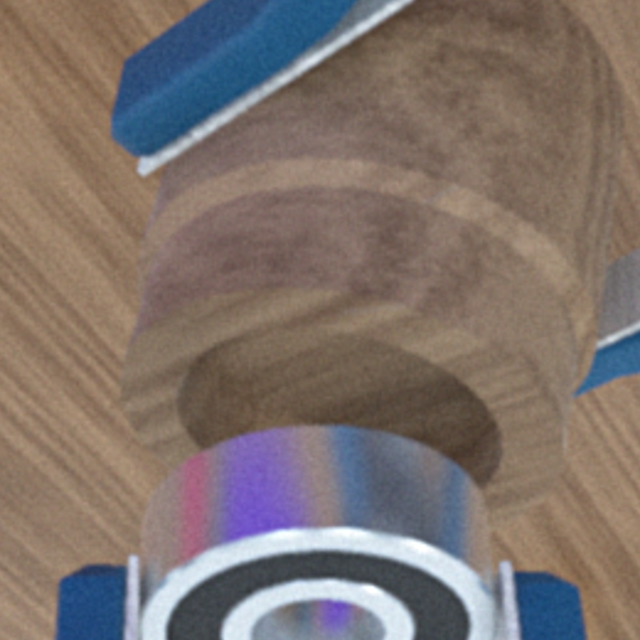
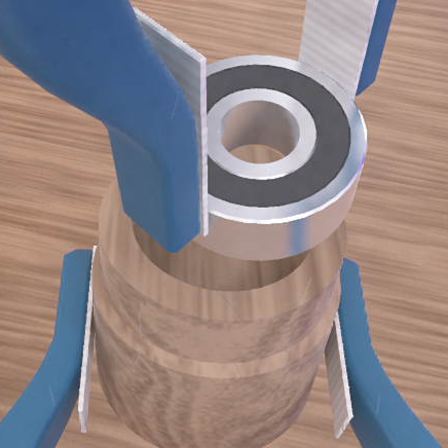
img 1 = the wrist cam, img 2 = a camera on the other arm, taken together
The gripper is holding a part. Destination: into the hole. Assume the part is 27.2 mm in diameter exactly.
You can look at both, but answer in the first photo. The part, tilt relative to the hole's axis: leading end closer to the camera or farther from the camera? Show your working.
If it were straight, the part would be seen about 60° from end-on
It's seen about 55° from end-on
Its rear end leans 60 - 55 = 5° closer to the camera, so its leading end points farther from the camera
Answer: Farther

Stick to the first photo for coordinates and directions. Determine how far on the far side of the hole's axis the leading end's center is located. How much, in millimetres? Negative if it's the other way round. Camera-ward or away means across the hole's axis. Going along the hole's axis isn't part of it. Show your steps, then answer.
The first photo: leading end at [313, 531], hole at [337, 430]
The second photo: leading end at [255, 173], hole at [222, 219]
Let g be the gap along the axis, d the offset away from the first photo's camera, and s the offset to the right in the first photo
s ≈ -0.1 mm
In the first photo it looks 8.2 mm out along the axis: 0.84 g + 0.54 d = 8.2
In the second photo it looks 3.7 mm across the axis (right is positive): -0.76 d - 0.65 s = 3.7
Solving: g = 12.8 mm, d = -4.8 mm
Answer: -4.8

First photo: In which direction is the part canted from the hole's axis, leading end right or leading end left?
Left
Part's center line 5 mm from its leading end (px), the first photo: [315, 585]
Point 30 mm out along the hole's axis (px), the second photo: [244, 52]
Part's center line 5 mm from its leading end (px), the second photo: [257, 152]
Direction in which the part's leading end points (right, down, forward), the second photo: [0.04, 0.54, 0.84]
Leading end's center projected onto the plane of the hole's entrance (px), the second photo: [245, 236]
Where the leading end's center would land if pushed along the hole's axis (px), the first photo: [342, 399]

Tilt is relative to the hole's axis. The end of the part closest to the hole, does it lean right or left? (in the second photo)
It leans right.

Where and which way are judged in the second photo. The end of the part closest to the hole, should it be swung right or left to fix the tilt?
It should be swung left.
